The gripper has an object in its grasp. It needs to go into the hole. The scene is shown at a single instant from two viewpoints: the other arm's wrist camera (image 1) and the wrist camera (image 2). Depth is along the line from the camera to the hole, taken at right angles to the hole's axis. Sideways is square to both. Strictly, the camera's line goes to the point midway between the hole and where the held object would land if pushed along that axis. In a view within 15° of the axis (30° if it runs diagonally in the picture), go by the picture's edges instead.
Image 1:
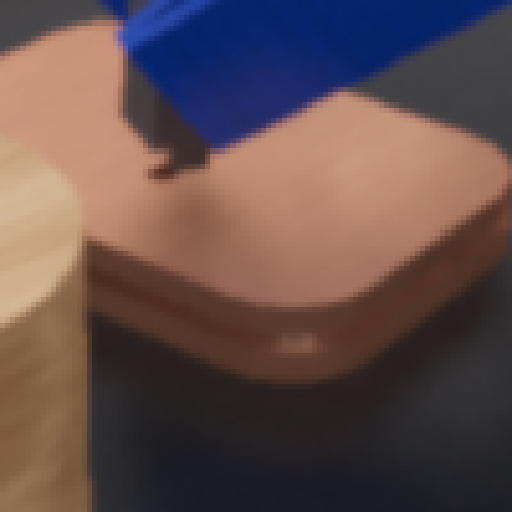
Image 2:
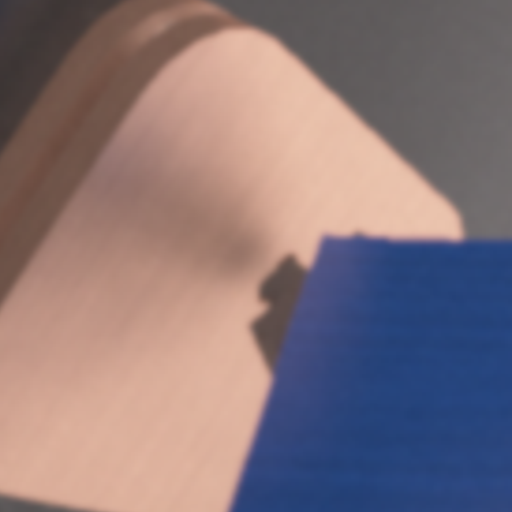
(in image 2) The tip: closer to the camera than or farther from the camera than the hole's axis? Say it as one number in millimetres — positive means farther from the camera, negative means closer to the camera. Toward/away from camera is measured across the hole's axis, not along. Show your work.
Image 2: tip at [276, 278], hole at [277, 279]
Image 1: tip at [187, 165], hole at [169, 169]
Let g be the gap along the axis, d the offset away from image 2's camera, and s the offset downward in image 2
s ≈ 0.0 mm
In image 2 it looks -0.1 mm out along the axis: 0.86 g + 0.51 d = -0.1
In image 1 it looks 2.0 mm across the axis (right is positive): -0.74 d + 0.67 s = 2.0
Solving: g = 1.5 mm, d = -2.7 mm
Final answer: -2.7
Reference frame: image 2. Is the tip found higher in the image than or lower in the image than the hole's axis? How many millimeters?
0.0 mm
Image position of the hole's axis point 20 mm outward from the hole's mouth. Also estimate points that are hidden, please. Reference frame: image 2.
[443, 393]
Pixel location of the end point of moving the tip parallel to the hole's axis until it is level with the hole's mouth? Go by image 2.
[265, 270]
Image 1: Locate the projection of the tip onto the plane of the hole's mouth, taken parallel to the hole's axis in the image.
[187, 177]
